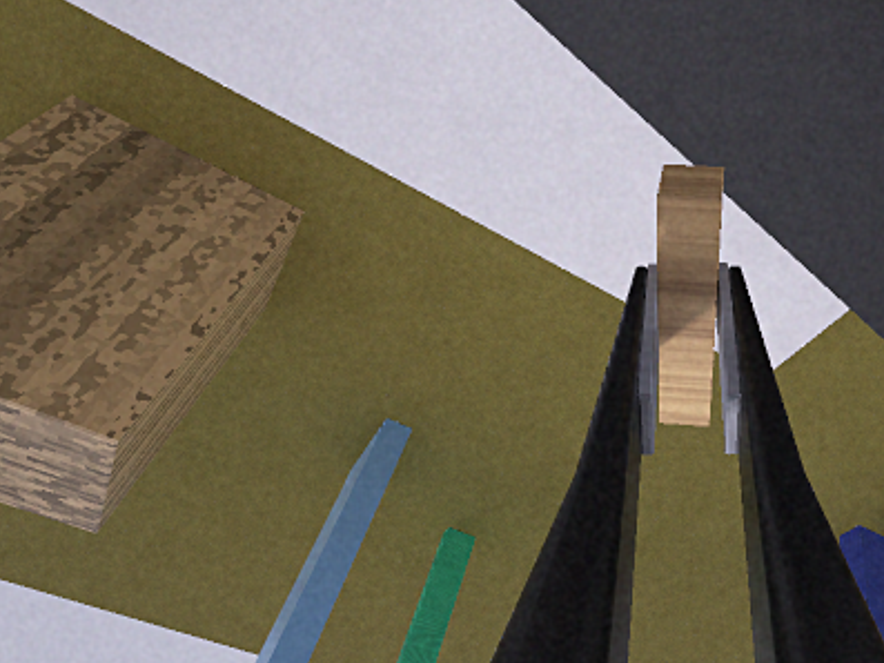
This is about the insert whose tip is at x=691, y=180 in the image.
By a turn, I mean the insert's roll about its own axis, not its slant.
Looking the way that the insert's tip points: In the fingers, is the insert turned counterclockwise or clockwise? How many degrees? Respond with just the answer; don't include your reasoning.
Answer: 4.6 degrees counterclockwise

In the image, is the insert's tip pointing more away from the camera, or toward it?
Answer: toward
